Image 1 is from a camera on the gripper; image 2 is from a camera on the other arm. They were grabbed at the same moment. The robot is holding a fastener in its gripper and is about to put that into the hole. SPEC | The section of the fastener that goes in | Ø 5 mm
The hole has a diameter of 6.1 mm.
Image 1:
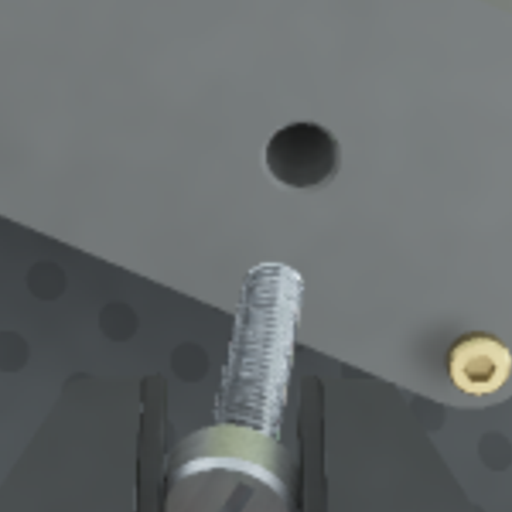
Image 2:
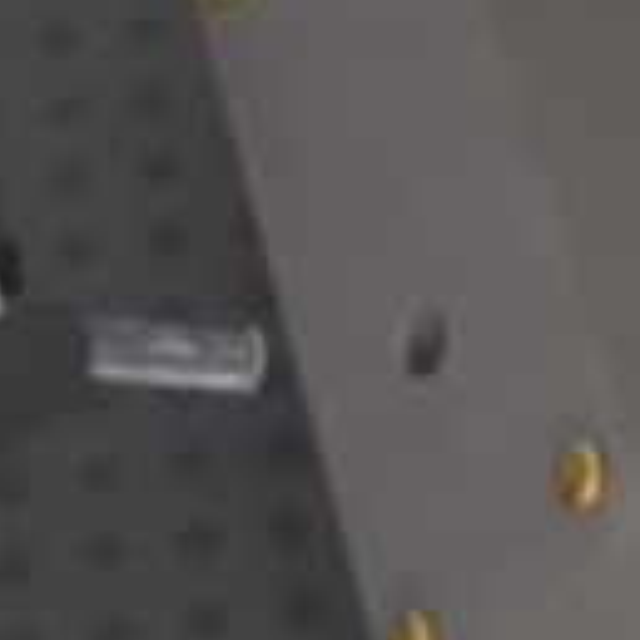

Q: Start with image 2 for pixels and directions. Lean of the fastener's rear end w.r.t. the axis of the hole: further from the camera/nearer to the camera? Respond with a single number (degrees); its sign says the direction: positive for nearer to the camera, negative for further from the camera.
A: -10
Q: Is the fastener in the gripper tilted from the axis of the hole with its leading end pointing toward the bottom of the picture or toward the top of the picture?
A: up
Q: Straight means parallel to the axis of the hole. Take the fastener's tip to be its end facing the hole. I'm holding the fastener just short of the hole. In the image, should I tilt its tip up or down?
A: Down
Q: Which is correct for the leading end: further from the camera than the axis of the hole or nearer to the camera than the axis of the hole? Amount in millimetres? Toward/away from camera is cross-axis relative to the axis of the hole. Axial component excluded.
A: 4.6 mm further
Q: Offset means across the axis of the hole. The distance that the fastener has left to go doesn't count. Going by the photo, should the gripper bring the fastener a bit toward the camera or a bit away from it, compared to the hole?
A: A bit toward the camera, 4.6 mm.
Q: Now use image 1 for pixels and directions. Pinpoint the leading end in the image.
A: (273, 285)
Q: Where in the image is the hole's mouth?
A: (300, 157)
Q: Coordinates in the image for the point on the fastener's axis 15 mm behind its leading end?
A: (249, 408)
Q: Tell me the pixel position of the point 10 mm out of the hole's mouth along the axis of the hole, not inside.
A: (305, 210)
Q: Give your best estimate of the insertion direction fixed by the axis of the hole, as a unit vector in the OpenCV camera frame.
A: [0.00, -0.30, 0.95]
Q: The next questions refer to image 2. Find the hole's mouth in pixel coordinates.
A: (421, 340)
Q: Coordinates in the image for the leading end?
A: (253, 362)
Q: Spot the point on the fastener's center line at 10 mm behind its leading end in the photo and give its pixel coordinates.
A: (134, 350)
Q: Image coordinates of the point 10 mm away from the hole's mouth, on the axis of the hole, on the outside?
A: (318, 324)
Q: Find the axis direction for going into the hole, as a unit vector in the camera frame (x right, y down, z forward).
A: [0.74, 0.09, 0.66]
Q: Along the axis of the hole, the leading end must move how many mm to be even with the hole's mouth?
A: 12.6 mm
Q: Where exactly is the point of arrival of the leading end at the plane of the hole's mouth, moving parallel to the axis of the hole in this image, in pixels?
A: (383, 382)
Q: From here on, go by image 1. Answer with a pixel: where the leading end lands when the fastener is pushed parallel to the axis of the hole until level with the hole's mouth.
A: (271, 214)
